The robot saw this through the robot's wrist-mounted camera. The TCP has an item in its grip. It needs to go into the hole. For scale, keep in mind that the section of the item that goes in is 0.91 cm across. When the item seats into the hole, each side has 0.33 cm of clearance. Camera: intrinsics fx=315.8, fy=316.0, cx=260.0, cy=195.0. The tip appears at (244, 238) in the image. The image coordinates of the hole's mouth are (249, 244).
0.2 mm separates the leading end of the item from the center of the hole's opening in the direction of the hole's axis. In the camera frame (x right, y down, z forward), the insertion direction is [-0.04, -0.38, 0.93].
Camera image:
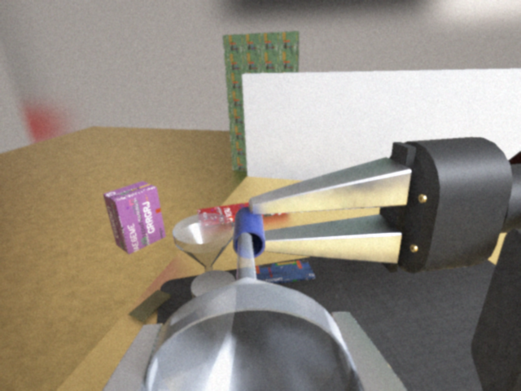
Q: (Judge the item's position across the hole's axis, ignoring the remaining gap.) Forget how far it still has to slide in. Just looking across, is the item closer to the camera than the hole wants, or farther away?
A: closer

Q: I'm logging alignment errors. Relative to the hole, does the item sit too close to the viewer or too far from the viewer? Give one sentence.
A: It sits too close to the viewer.

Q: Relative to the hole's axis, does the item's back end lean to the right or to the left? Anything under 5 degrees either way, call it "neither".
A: neither

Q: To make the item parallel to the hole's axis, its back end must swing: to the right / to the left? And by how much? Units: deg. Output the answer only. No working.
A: left, 1 degree

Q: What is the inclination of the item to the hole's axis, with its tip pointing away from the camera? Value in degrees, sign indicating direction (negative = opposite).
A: -1
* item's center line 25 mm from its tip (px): (245, 264)
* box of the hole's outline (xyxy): [235, 232, 263, 256]
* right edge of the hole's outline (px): (263, 244)
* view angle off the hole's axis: 31 degrees
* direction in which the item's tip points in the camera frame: [-0.07, -0.39, 0.92]
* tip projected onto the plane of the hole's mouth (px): (244, 238)
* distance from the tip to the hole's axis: 5.0 mm
